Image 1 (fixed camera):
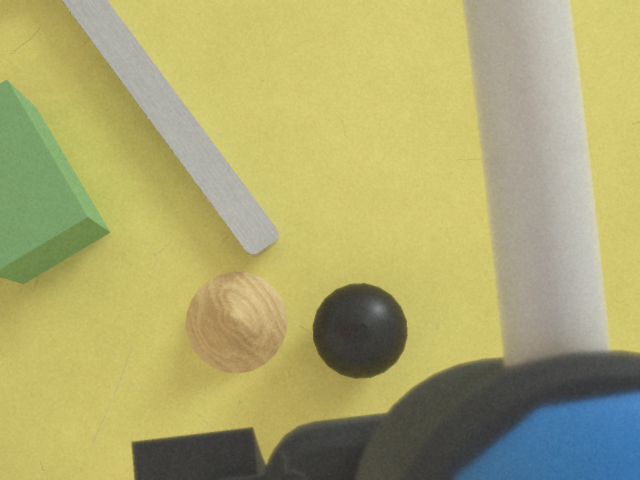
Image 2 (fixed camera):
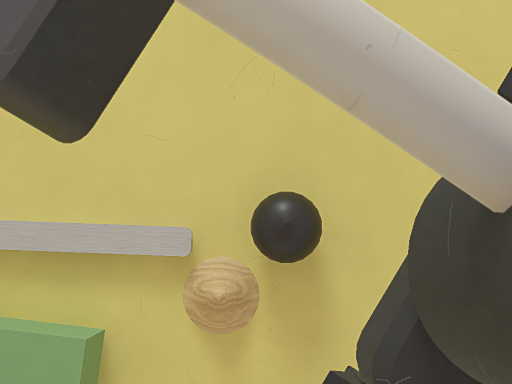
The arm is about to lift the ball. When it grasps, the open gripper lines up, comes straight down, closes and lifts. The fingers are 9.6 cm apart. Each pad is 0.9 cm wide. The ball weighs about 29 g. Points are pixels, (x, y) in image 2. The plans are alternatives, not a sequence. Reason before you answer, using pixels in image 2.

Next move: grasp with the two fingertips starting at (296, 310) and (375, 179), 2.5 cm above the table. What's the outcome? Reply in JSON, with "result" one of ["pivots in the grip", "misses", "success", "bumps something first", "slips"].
Way in: clear.
Between the pads: nothing. They close 0.5 cm to the side of it.
Answer: {"result": "misses"}

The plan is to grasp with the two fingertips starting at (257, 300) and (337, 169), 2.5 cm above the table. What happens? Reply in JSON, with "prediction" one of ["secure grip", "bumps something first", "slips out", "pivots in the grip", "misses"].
Way in: clear.
The fingers overlap it by 2.0 cm from their tips.
Width at the pads: 4.3 cm
Once gripped, the pads press on it about 15° from head-on.
Weight: about 29 g
Center of mass: (286, 227), 0.8 cm horizontally from the middle of where it's gripped
The pads can hold that.
Answer: {"prediction": "secure grip"}
